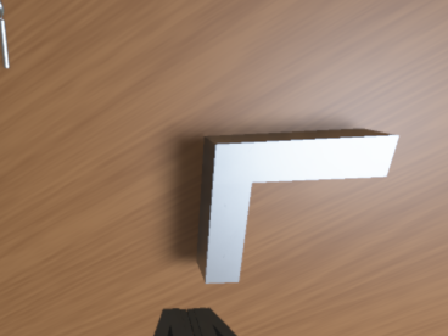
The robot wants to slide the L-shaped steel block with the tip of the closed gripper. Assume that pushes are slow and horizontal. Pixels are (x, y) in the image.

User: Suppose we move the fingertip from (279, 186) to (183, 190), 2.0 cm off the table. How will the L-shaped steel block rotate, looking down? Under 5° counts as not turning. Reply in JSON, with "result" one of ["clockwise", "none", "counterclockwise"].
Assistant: {"result": "none"}
